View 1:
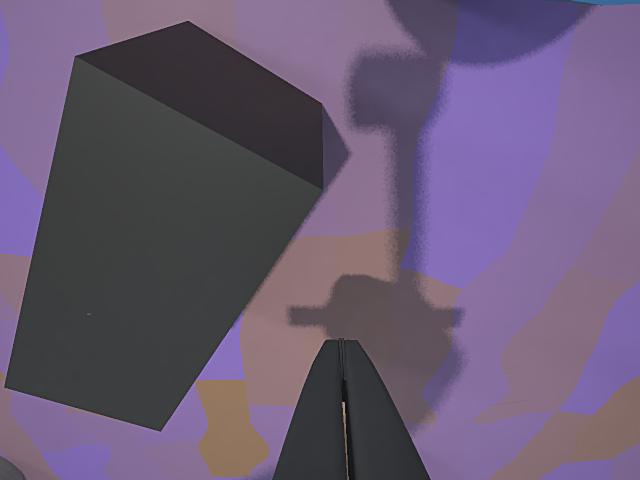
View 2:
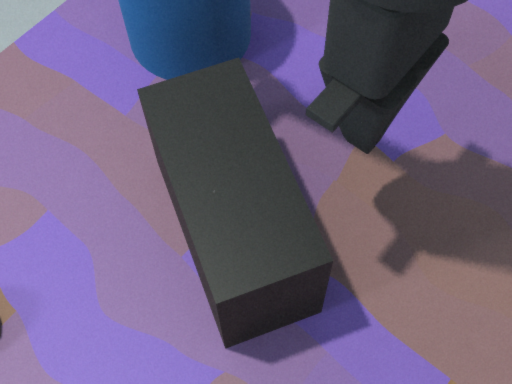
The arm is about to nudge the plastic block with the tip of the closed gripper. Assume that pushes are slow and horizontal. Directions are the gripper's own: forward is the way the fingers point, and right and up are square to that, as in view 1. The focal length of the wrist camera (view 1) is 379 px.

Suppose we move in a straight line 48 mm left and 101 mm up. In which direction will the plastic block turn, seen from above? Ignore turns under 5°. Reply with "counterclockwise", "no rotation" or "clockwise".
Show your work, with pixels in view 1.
The push goes from [340, 349] to [162, 76].
In view 1, it goes mostly up.
The center of mass is at [173, 235]. Projected to the push's height, it's at [152, 272].
The push's line passes right of the center of mass.
Pushing up, right of the center of mass, turns it counterclockwise.
Answer: counterclockwise

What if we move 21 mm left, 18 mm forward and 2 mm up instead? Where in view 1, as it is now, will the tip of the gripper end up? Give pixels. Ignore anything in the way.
[290, 312]

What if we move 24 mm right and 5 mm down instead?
[399, 357]

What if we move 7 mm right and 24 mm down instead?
[353, 386]

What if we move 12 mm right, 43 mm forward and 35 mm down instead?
[356, 329]

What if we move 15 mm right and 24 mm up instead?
[386, 306]

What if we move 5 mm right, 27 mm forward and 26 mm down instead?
[345, 340]

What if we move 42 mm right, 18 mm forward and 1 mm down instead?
[434, 318]
